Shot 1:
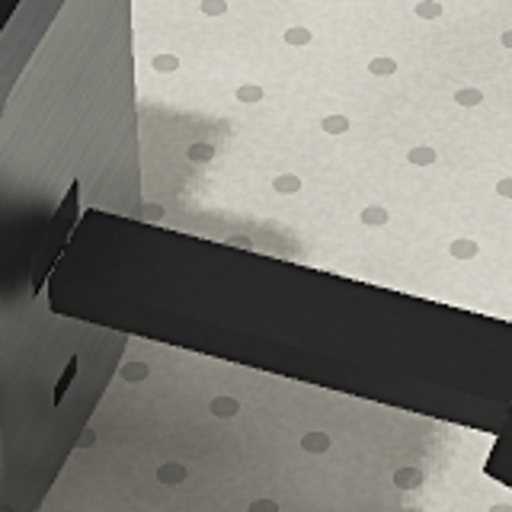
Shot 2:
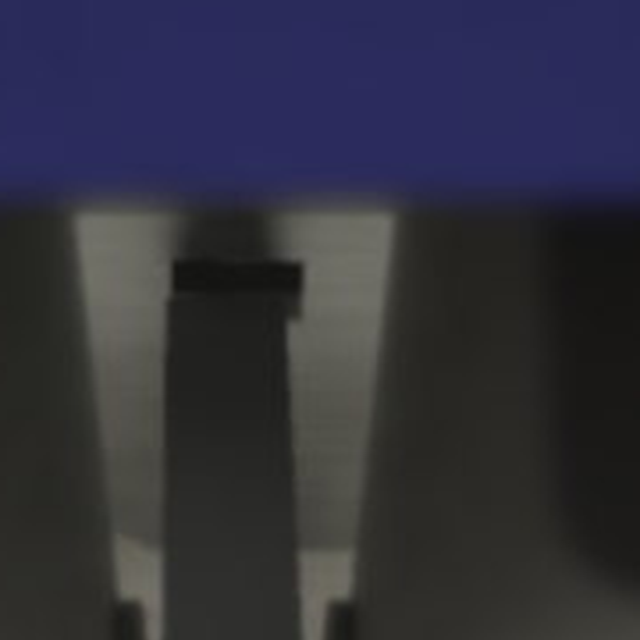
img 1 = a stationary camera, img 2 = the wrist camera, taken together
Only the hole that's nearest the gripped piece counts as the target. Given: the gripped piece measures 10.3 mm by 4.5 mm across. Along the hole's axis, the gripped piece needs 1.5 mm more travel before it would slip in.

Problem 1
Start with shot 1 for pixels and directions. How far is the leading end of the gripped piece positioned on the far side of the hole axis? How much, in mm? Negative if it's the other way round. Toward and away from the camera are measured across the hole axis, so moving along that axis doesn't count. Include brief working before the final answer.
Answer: Shot 1: leading end at (66, 258), hole at (55, 237)
Shot 2: leading end at (225, 317), hole at (236, 291)
Let g be the gap along the axis, d the offset away from shot 1's camera, and s the offset downward in shot 1
s ≈ 1.7 mm
In shot 1 it looks 1.6 mm out along the axis: 0.95 g + 0.31 d = 1.6
In shot 2 it looks -0.9 mm across the axis (right is positive): 0.68 d - 0.73 s = -0.9
Solving: g = 1.5 mm, d = 0.5 mm
Answer: 0.5
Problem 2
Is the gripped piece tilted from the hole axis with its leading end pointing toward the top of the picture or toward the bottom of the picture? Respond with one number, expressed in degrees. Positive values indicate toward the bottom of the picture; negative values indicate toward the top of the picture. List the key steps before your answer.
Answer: Leading end at (66, 258)
30 mm back along its center line: (358, 338)
If it were straight, that would be at (356, 330)
The difference has a component of 7.5 px toward the bottom of the picture
At about 10.56 px/mm, that's 7.5 / 10.56 = 0.7 mm
Its rear end leans asin(0.7 / 30) = 1° that way, so its leading end points toward the top of the picture
Answer: -1
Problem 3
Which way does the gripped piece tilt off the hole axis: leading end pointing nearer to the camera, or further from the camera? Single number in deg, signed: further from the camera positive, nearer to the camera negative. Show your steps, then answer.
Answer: Leading end at (66, 258)
30 mm back along its center line: (358, 338)
If it were straight, that would be at (356, 330)
The difference has a component of 3.9 px further from the camera
At about 2.7 px/mm, that's 3.9 / 2.7 = 1.4 mm
Its rear end leans asin(1.4 / 30) = 3° that way, so its leading end points nearer to the camera
Answer: -3
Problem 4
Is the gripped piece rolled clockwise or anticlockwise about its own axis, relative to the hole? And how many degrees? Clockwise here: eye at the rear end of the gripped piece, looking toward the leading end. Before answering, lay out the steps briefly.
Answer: Across its leading end, its midline runs from (47, 294) to (86, 223)
Matched to the hole, that would run from (47, 293) to (86, 224)
So it's rolled about 1° anticlockwise
Answer: anticlockwise, 1 deg
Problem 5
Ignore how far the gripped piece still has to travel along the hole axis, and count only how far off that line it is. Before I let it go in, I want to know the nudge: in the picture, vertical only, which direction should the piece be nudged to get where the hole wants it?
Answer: Up
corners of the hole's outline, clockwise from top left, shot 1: (76, 178), (79, 220), (34, 296), (31, 254)
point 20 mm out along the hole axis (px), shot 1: (247, 284)
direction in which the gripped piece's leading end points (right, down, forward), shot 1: [-0.94, -0.22, 0.28]
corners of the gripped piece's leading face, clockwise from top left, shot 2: (165, 295), (285, 294), (284, 338), (166, 339)
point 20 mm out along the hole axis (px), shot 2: (236, 440)
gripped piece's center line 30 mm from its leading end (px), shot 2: (230, 569)
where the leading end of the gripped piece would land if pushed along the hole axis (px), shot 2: (225, 307)
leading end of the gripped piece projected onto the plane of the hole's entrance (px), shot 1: (53, 255)
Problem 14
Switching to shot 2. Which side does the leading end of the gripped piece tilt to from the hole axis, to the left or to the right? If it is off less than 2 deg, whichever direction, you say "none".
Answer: none
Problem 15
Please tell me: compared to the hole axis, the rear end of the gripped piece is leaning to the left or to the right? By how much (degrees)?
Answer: right, 1 deg
